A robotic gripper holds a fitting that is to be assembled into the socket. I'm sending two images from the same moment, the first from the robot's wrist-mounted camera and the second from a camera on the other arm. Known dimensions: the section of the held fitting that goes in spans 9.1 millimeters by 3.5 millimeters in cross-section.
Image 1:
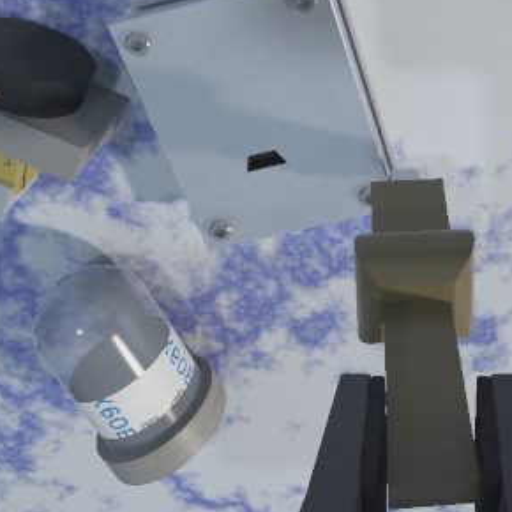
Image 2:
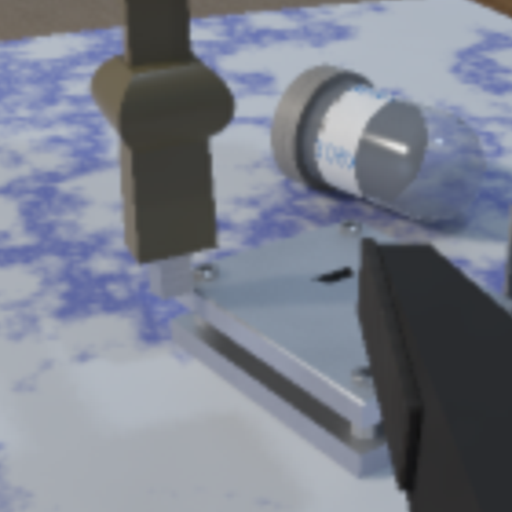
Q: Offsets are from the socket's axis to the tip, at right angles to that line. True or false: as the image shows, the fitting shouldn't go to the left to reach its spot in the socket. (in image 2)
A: True
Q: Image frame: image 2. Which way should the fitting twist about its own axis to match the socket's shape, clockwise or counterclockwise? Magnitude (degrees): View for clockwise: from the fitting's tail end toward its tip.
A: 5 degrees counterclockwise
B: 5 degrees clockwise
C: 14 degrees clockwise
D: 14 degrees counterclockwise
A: D
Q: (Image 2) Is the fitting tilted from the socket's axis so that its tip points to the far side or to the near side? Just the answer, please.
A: Far side
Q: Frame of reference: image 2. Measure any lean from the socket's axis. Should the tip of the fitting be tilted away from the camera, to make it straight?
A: No
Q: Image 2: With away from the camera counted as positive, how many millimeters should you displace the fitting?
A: 8.1 mm
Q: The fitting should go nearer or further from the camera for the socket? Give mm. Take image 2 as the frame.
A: Further, 8.1 mm.
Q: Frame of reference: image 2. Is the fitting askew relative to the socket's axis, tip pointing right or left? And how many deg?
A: Right, 2 degrees
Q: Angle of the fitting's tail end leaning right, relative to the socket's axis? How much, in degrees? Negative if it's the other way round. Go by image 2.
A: -2
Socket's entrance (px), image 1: (264, 160)
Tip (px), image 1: (404, 175)
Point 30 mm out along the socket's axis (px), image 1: (234, 239)
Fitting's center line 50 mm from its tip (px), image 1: (417, 316)
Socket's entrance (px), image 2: (336, 276)
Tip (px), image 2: (174, 292)
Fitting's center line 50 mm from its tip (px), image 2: (157, 53)
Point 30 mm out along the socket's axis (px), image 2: (340, 136)
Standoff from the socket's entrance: 0.4 mm
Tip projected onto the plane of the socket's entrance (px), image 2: (174, 294)
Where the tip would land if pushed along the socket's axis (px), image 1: (404, 174)
